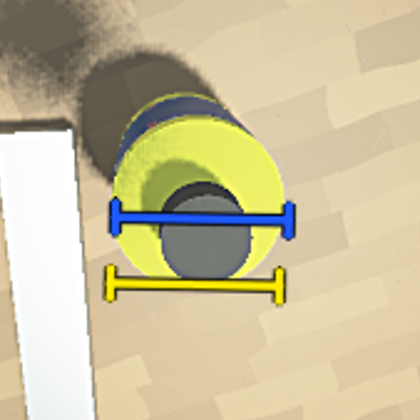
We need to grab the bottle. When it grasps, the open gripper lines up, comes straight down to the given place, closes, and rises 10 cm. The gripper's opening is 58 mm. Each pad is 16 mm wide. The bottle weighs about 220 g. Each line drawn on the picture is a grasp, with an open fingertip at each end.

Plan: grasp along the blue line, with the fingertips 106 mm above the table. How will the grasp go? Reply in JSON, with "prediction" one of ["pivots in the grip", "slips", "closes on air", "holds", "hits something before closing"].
{"prediction": "holds"}
